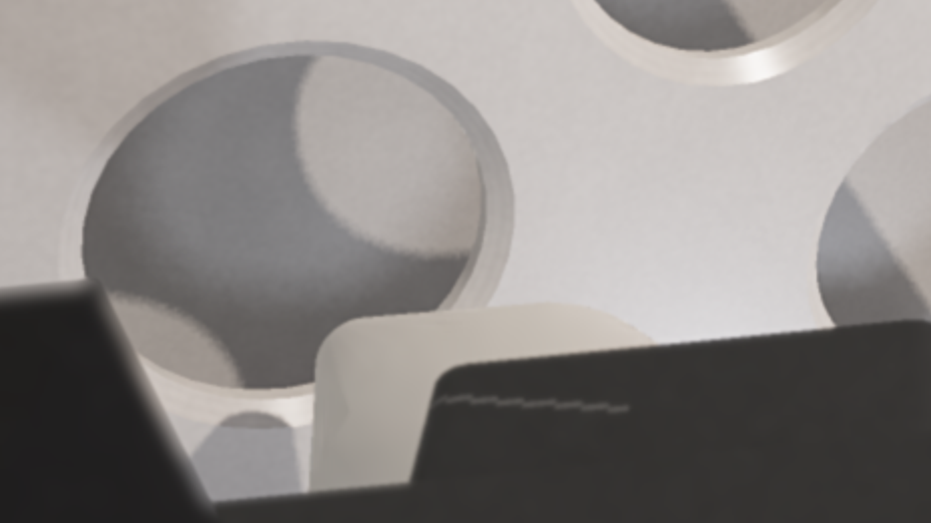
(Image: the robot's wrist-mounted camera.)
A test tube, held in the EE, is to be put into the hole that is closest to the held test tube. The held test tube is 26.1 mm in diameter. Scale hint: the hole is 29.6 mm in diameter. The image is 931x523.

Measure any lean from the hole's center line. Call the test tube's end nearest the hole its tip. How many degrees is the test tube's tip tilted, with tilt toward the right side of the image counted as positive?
-9.5°
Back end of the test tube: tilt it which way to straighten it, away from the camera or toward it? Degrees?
Away from the camera, 6.0°
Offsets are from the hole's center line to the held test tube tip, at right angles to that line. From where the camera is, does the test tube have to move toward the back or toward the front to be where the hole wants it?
front
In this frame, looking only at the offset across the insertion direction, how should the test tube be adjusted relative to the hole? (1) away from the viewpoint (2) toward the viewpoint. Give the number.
2
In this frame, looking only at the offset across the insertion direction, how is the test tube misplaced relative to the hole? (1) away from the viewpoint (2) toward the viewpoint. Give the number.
1
